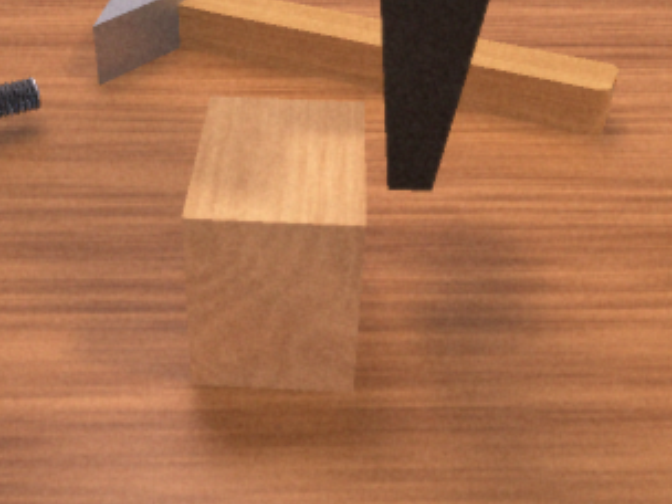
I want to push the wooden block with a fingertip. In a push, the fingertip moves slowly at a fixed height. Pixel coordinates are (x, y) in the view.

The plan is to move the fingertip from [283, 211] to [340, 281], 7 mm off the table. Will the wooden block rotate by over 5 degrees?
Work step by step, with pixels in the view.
In the view, it goes mostly down.
The center of mass is at [279, 240]. Projected to the push's height, it's at [279, 301].
The push's line passes right of the center of mass.
Pushing down, right of the center of mass, turns it clockwise.
Answer: Yes
